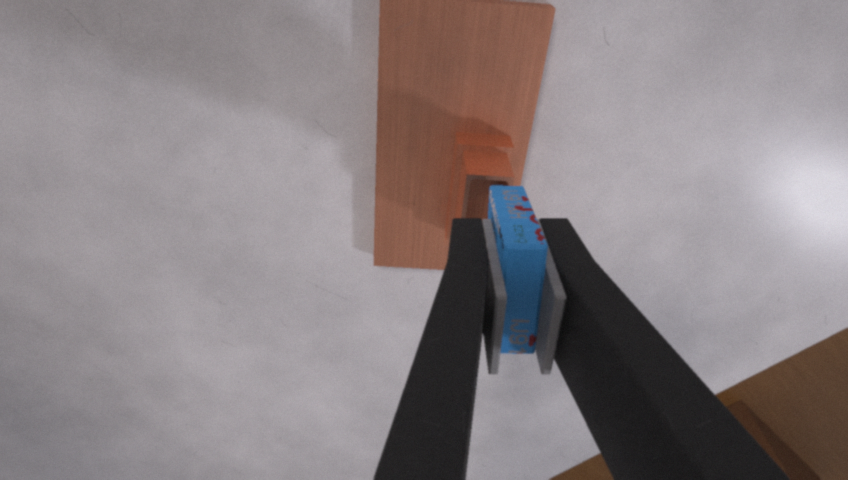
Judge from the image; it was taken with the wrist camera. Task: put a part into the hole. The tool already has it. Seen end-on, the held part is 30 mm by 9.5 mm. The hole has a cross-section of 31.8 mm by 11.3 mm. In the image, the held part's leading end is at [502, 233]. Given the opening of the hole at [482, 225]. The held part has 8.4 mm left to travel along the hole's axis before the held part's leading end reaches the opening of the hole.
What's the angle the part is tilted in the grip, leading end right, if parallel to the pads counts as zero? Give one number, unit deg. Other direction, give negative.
1
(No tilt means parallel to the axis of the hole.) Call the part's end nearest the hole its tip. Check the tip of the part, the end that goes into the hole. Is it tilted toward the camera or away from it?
Away from it
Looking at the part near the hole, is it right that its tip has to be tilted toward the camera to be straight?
Yes
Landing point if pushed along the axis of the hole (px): [499, 217]
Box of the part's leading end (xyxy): [486, 186, 521, 275]
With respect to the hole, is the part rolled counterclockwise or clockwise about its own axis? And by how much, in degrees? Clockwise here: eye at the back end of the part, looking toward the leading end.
4 degrees counterclockwise
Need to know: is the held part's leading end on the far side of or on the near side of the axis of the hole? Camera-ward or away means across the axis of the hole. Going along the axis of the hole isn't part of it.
Near side
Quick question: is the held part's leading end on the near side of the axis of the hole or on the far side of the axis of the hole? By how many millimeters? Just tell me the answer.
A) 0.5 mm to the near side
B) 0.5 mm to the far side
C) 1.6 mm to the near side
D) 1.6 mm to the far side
C
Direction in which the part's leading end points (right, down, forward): [0.03, -0.45, 0.89]
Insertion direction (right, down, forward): [0.00, -0.56, 0.83]
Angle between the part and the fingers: 7 degrees
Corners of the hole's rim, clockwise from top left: [470, 178], [509, 181], [493, 268], [458, 266]
